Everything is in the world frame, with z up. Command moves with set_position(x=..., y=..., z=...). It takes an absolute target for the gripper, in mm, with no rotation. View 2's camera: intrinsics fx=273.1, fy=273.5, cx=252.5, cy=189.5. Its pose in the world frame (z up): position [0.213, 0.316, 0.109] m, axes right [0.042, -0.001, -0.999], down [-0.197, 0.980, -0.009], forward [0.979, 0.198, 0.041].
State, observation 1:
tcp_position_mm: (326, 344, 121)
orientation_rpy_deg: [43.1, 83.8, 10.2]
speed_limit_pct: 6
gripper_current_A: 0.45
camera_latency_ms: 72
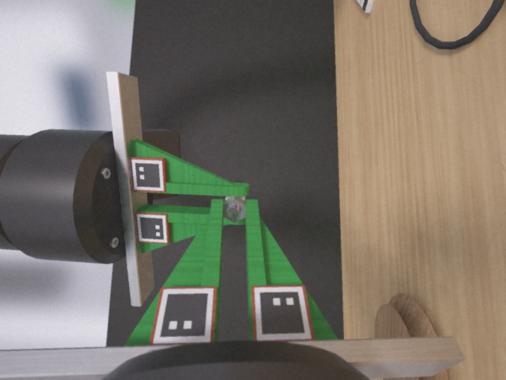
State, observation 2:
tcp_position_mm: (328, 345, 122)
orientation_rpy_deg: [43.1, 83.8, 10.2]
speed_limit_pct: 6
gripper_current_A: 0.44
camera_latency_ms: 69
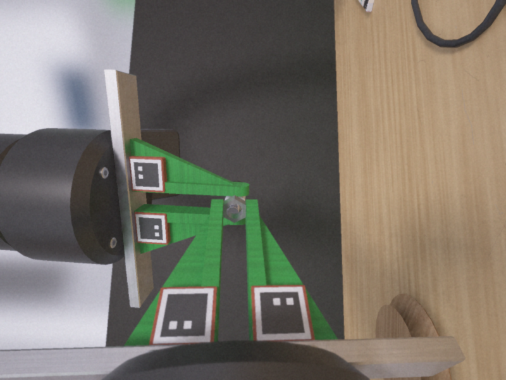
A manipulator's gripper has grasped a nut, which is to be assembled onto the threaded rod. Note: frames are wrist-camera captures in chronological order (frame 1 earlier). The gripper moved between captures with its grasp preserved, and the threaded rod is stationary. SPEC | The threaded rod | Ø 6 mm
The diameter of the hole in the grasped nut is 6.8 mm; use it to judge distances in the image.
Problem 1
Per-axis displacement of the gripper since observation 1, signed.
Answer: (2, 1, 1)
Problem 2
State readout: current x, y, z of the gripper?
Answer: (328, 345, 122)
